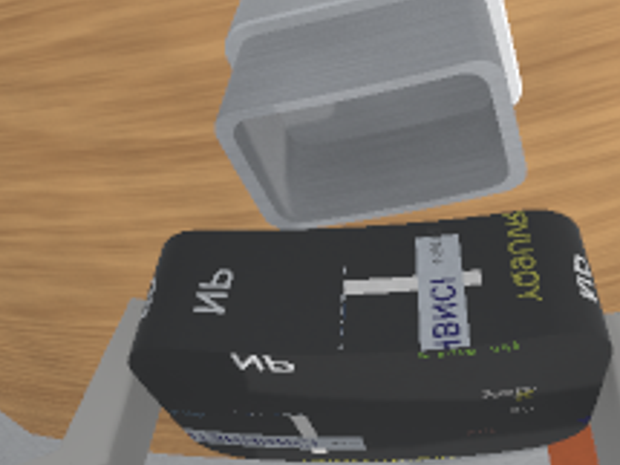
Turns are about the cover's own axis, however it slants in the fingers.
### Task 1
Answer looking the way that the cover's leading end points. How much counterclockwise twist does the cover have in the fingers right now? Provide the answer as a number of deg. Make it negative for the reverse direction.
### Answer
+8
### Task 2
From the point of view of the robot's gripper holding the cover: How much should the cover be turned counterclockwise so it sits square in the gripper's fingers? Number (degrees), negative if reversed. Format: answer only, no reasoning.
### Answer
-8
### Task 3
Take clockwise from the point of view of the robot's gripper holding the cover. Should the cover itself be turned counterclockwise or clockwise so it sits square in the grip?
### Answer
clockwise
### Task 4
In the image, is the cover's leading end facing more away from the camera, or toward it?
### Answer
away
